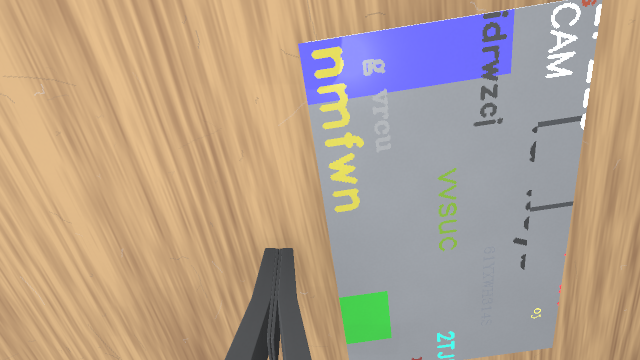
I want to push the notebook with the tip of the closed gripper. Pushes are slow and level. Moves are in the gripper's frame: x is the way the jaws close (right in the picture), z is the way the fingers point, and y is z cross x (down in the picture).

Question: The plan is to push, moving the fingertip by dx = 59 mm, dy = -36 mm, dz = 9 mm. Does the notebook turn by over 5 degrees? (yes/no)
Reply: yes

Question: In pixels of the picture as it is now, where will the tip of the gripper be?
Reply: (450, 177)
